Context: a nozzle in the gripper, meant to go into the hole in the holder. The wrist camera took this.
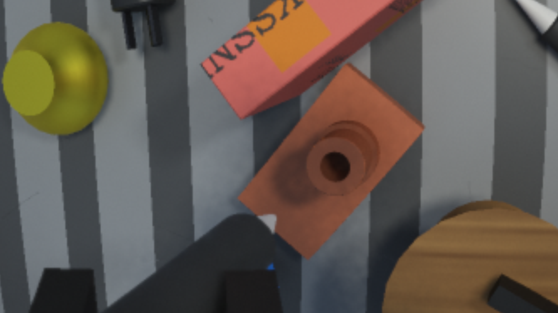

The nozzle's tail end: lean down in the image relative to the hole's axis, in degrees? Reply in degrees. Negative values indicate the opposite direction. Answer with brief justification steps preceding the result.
Tip at [272, 218]
50 mm back along its center line: [184, 301]
If it were straight, that would be at [184, 303]
The difference has a component of 2.3 px up in the image
At about 5.58 px/mm, that's 2.3 / 5.58 = 0.4 mm
Its tail end leans asin(0.4 / 50) = 0° that way
=> 0
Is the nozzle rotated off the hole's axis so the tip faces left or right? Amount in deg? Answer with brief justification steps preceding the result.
Tip at [272, 218]
50 mm back along its center line: [184, 301]
If it were straight, that would be at [184, 303]
The difference has a component of 0.6 px left
At about 5.8 px/mm, that's 0.6 / 5.8 = 0.1 mm
Its tail end leans asin(0.1 / 50) = 0° that way
=> 0°
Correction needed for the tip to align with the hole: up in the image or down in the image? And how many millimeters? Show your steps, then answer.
Tip at [272, 218], hole at [335, 167]
Gap along the axis ≈ 81.7 mm
Pushed straight in, it lands at [336, 152]
Its miss has a component of 14.3 px up in the image
Scale that way ≈ 2.78 px/mm
Offset = 14.3 / 2.78 = 5.1 mm
=> down, 5.1 mm
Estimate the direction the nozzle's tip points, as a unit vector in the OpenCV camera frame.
[0.39, -0.15, 0.91]
